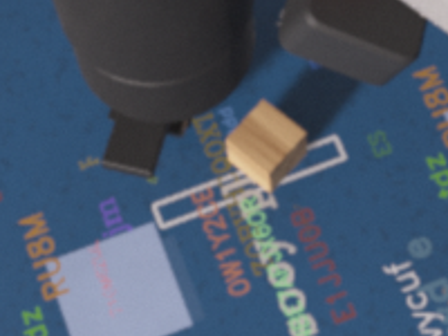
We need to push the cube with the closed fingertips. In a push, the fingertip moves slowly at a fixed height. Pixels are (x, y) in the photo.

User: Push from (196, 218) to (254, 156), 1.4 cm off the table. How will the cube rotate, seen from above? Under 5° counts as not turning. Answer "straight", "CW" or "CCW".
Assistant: straight
